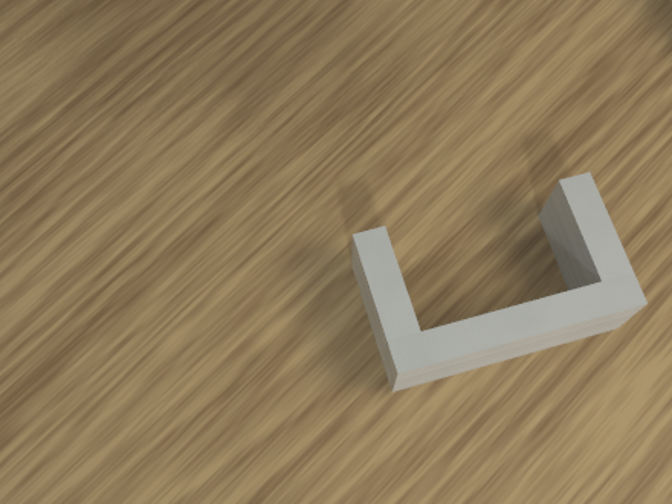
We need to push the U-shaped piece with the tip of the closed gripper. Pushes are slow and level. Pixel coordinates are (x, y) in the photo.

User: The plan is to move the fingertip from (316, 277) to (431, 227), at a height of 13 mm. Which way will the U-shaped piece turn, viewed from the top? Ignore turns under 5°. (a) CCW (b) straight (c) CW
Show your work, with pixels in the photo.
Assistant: In the photo, it goes mostly right.
The center of mass is at (497, 302).
The push's line passes above the center of mass.
Pushing right, above the center of mass, turns it clockwise.
Answer: c
